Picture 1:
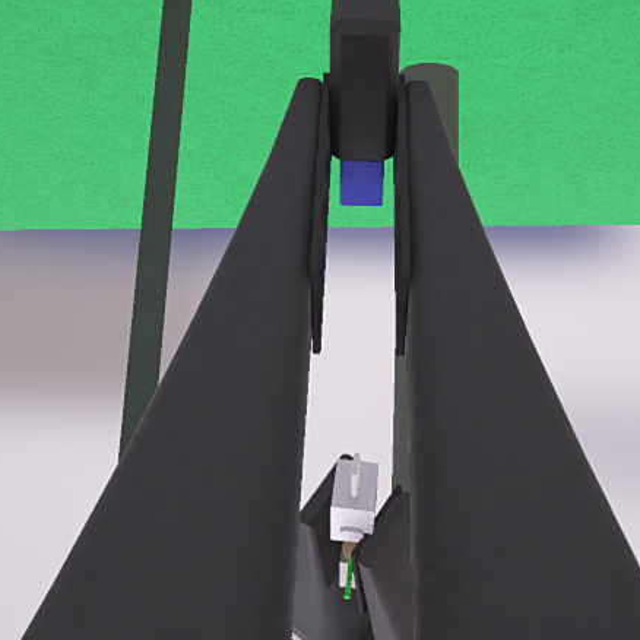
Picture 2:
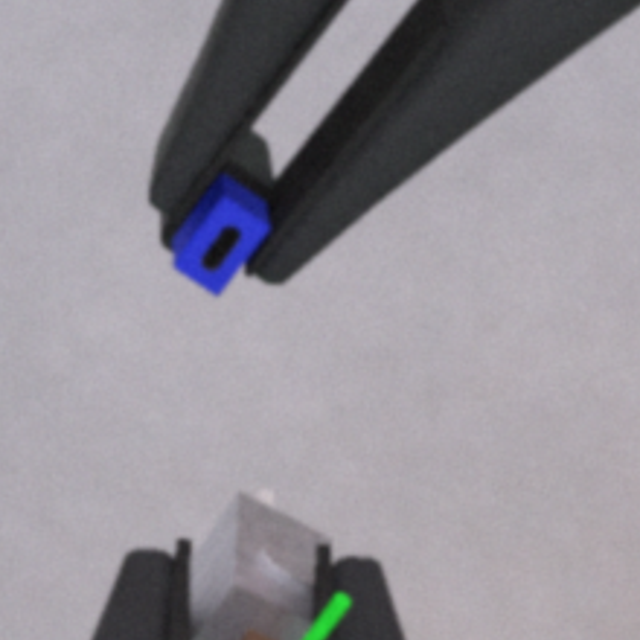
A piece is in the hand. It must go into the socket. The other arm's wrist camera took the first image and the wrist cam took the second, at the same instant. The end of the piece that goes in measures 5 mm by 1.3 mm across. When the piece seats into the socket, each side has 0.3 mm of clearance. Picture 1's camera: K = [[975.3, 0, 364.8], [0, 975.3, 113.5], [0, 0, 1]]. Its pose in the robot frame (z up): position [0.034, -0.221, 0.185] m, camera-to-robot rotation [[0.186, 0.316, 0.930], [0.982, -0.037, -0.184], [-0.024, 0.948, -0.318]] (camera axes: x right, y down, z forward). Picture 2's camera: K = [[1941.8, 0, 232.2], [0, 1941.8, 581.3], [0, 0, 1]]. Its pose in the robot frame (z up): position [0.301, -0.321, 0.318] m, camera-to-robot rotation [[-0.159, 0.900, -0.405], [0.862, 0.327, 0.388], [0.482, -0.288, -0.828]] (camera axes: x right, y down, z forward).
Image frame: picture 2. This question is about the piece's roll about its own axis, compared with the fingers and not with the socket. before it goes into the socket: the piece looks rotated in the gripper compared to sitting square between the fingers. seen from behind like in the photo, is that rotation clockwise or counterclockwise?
clockwise

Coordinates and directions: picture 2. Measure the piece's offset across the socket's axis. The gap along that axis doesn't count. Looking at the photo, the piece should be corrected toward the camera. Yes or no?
No

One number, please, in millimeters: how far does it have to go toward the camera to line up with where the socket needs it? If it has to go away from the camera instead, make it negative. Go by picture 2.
-1.1 mm

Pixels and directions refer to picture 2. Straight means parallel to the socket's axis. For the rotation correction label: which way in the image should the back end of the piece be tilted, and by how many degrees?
Right, 4°

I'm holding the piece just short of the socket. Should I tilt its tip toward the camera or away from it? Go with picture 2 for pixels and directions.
Away from the camera.

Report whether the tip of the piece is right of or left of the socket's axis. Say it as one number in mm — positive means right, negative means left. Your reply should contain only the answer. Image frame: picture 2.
1.0

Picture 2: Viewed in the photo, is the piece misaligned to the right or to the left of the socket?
Right

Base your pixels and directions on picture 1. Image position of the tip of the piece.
[355, 463]

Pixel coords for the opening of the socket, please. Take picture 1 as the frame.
[361, 186]

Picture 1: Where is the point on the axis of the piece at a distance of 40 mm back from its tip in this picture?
[353, 560]

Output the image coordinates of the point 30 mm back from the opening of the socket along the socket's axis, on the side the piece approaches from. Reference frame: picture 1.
[358, 321]

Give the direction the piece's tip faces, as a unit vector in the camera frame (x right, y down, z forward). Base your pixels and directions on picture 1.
[0.02, -0.76, -0.65]

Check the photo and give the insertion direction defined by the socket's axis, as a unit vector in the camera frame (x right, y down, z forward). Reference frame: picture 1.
[0.02, -0.82, -0.57]

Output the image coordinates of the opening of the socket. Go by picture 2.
[220, 248]

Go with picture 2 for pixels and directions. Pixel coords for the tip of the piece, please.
[253, 510]

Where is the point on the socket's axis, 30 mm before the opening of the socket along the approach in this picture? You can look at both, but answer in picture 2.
[228, 349]

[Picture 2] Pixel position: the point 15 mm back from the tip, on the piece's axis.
[249, 614]

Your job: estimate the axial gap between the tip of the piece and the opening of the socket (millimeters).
67.6 mm

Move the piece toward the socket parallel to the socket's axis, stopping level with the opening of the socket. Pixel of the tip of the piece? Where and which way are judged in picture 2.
[229, 238]

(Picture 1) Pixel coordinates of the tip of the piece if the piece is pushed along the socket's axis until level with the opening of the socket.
[362, 192]
